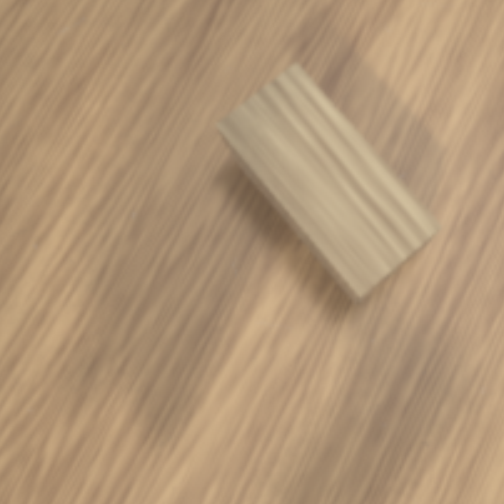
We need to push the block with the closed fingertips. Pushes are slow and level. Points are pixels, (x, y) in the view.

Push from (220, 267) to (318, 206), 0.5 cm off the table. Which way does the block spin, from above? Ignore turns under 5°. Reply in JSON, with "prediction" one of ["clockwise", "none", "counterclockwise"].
{"prediction": "none"}
